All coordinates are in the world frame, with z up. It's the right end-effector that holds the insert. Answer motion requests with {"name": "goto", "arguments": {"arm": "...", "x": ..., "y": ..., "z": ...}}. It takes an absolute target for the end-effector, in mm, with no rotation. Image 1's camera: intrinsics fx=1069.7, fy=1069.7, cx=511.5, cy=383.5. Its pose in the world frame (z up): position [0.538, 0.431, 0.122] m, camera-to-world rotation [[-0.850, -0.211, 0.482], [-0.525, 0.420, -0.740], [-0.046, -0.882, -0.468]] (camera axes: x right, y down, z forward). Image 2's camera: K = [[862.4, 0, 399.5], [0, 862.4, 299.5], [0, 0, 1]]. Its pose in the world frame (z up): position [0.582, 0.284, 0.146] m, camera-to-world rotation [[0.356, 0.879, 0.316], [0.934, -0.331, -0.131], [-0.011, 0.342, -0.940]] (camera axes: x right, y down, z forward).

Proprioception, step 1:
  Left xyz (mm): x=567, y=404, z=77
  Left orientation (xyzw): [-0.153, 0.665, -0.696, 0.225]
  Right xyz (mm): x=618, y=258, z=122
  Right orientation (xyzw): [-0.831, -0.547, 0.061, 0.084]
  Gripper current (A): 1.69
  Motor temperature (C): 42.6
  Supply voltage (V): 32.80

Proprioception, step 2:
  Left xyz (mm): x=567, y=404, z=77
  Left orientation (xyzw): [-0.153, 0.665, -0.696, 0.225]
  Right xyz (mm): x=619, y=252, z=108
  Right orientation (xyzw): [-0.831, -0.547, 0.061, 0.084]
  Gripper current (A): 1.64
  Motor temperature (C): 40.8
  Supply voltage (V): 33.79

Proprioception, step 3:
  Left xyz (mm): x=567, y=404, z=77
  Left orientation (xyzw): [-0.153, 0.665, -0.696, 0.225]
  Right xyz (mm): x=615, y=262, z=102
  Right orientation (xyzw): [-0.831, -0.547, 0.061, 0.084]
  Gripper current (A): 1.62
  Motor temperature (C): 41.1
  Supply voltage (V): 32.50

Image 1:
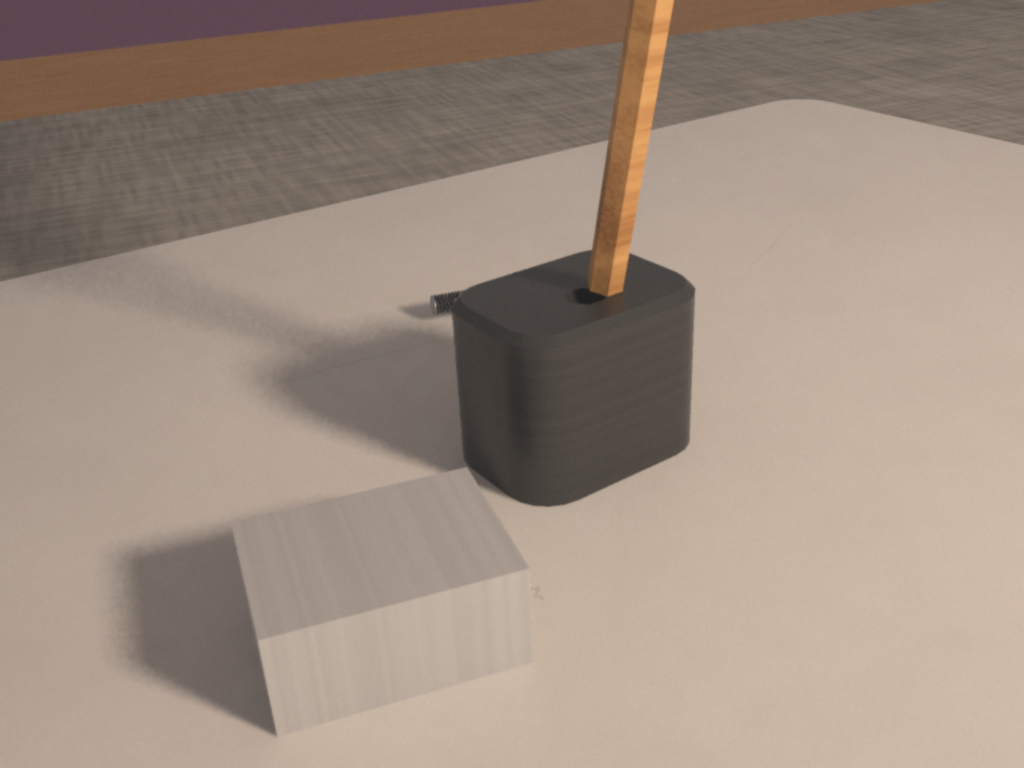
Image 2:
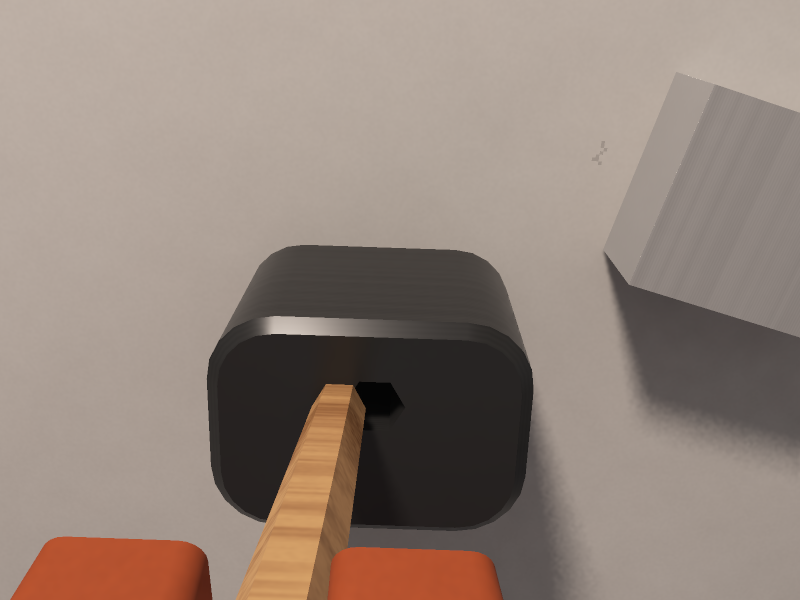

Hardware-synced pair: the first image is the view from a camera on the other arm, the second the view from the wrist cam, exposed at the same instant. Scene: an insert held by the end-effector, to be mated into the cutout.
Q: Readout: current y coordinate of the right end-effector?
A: 262
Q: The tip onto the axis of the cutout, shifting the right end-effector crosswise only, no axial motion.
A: {"name": "goto", "arguments": {"arm": "right", "x": 617, "y": 266, "z": 102}}
